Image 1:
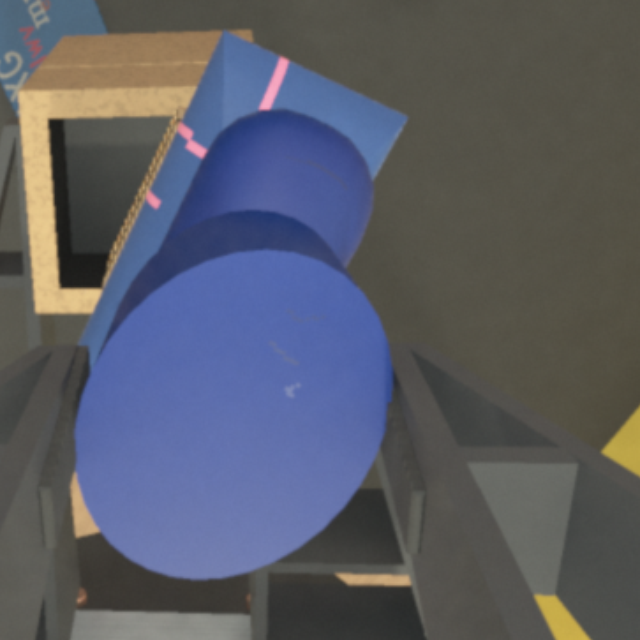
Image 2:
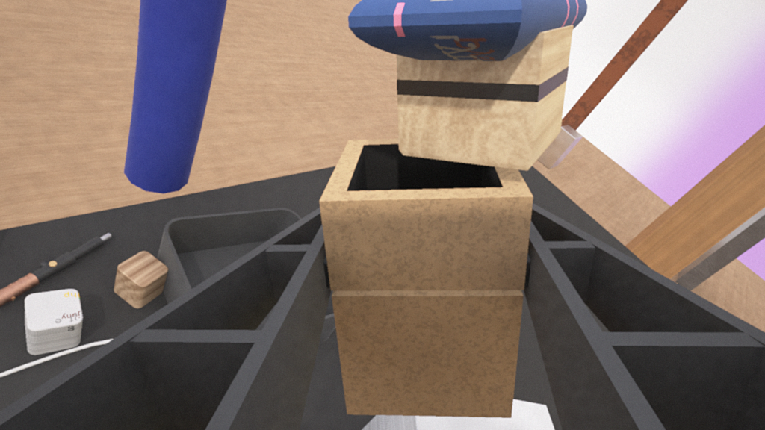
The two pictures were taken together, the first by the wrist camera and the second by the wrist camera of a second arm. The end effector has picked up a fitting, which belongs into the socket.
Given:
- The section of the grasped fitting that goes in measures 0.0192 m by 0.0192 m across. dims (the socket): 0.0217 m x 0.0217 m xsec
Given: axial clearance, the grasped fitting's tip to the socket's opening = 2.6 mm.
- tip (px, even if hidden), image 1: (217, 212)
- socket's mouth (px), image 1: (141, 205)
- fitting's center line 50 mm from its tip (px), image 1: (226, 389)
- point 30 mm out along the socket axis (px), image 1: (120, 298)
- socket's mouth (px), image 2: (423, 162)
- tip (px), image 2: (482, 145)
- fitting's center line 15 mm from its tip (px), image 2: (488, 43)
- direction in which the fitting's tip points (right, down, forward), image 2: [0.04, 0.91, 0.41]
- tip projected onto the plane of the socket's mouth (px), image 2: (482, 161)
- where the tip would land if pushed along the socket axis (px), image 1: (217, 205)
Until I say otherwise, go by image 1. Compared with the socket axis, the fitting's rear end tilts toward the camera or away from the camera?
toward
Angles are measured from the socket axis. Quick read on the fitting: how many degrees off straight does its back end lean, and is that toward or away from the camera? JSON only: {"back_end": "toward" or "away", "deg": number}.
{"back_end": "toward", "deg": 2}
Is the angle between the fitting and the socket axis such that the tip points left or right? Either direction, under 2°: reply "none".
none
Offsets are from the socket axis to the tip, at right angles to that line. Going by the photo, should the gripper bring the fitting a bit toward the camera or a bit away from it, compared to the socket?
A bit away from the camera, 1 mm.
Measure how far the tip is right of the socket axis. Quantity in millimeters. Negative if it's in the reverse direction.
9
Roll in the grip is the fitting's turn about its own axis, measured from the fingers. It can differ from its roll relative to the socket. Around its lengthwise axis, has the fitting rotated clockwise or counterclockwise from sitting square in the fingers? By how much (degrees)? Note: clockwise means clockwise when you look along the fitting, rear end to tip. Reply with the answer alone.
clockwise, 26°
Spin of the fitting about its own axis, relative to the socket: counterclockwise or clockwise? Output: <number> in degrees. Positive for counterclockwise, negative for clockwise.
-26
